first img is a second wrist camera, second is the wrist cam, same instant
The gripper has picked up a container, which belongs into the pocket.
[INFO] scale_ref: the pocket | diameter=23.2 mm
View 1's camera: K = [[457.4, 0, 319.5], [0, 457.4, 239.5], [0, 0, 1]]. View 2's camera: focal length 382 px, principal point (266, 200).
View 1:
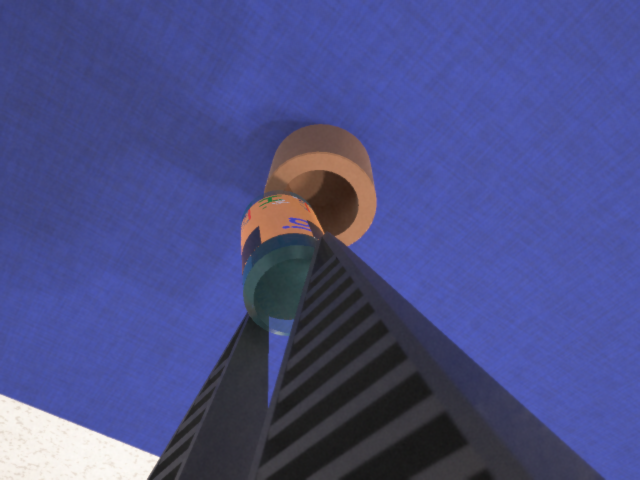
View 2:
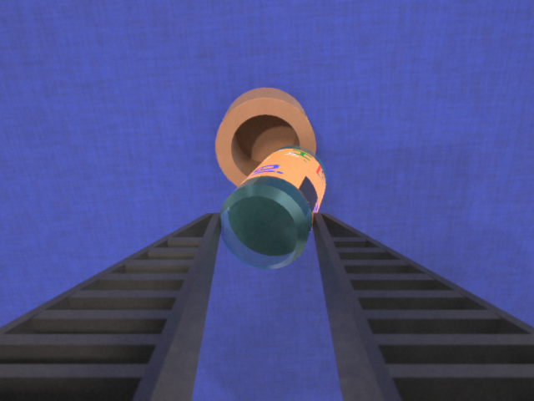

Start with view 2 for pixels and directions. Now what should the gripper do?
Tilt the container's tail end 14 degrees to the right and 4 degrees further from the camera, pivoting on its leading end. Shift the container 8.7 mm to the left and 8.4 mm nearer to the camera. Then slide it straight in.

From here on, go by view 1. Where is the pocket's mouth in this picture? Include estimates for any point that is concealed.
(319, 206)

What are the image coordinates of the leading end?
(278, 223)

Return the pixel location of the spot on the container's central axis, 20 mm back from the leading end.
(285, 252)

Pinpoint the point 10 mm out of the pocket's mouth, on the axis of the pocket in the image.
(318, 223)

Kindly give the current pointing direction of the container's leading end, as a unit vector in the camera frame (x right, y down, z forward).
[-0.17, -0.38, 0.91]

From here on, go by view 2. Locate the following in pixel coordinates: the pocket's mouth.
(265, 149)

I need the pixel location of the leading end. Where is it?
(294, 176)

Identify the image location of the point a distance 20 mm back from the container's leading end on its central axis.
(281, 197)

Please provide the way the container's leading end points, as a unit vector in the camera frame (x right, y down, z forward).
[0.25, -0.35, 0.90]

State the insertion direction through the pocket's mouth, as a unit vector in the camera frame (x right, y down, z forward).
[0.00, -0.41, 0.91]

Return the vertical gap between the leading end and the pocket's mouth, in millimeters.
6.1 mm

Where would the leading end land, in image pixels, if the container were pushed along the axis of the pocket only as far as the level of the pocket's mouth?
(293, 170)

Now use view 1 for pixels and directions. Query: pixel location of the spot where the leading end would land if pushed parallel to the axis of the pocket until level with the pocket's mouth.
(280, 213)

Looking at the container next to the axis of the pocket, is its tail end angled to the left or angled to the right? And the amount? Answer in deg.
right, 10 degrees

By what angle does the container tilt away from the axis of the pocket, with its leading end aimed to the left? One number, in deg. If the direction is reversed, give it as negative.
10

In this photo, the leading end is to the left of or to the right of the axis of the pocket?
left

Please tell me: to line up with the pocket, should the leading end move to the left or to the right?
right
